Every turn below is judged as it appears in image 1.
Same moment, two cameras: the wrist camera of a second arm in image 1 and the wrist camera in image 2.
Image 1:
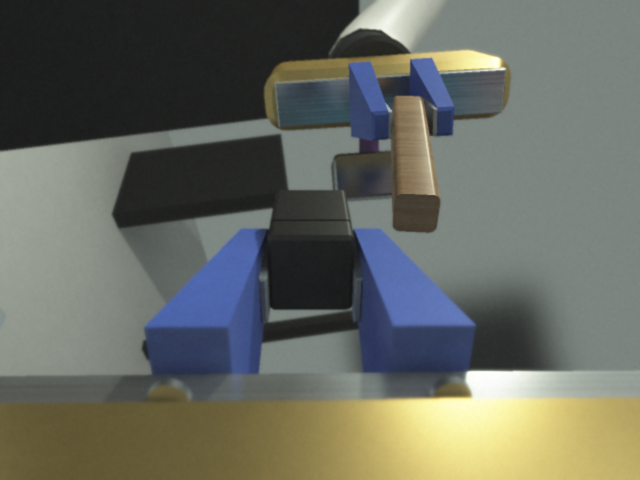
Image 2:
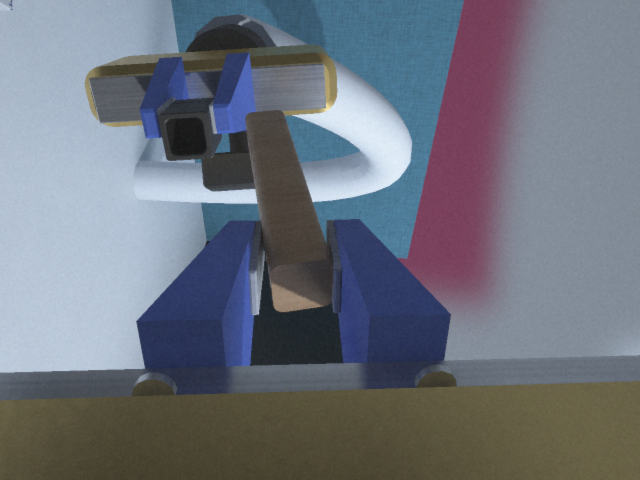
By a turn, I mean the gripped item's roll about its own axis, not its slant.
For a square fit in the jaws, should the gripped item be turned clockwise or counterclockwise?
Counterclockwise
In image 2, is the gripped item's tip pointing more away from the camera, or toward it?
Away
